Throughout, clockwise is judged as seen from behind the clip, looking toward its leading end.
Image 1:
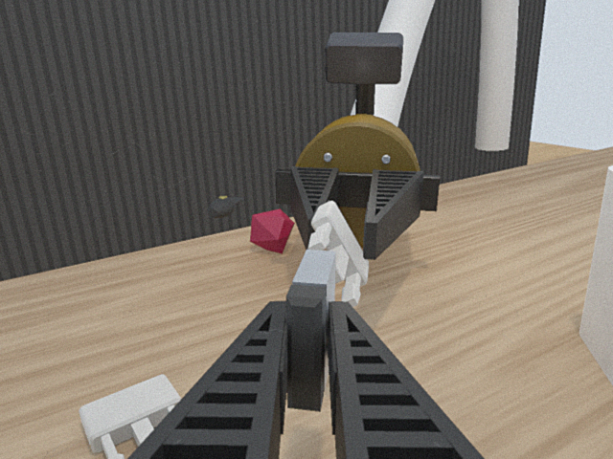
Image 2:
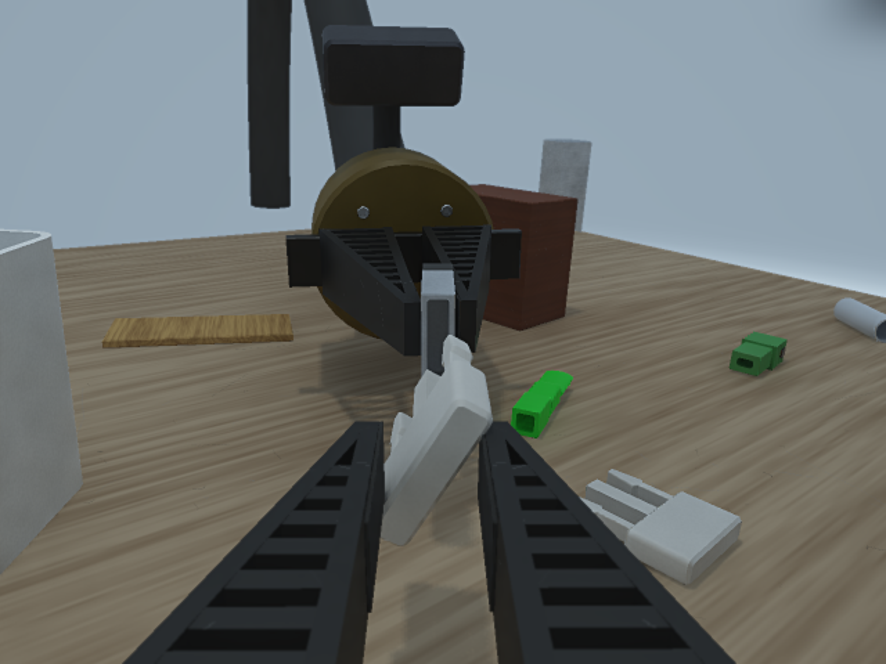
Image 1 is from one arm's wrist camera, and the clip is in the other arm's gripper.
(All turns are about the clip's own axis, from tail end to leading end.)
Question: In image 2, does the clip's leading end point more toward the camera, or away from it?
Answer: Away
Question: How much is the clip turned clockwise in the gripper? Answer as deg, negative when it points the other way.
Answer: 30
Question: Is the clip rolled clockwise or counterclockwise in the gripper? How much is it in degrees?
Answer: Clockwise, 30°
